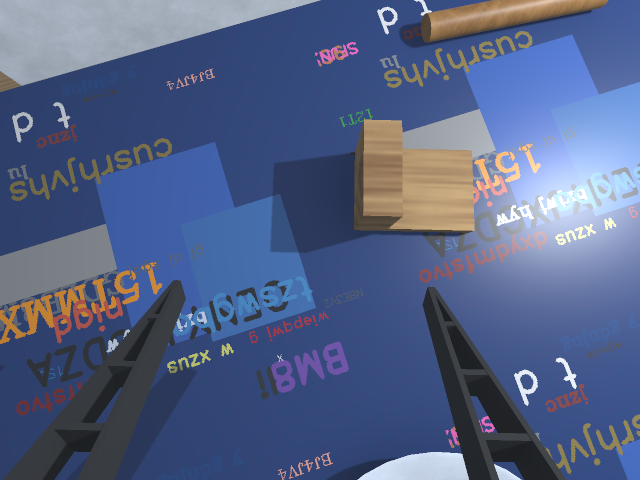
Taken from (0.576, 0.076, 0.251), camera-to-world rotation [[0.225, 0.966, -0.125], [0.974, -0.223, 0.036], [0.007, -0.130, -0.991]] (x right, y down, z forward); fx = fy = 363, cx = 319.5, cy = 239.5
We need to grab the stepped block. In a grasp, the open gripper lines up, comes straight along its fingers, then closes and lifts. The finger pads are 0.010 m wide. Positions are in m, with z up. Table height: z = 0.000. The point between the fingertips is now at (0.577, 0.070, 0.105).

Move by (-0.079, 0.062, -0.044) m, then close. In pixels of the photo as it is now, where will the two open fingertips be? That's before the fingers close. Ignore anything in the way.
(298, 122) and (472, 127)

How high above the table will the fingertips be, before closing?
0.062 m

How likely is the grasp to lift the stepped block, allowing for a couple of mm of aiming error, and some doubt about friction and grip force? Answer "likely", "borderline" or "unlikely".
unlikely

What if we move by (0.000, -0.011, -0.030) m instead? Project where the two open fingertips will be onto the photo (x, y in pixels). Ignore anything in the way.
(183, 294) and (384, 299)

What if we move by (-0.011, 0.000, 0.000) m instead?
(178, 262) and (417, 269)
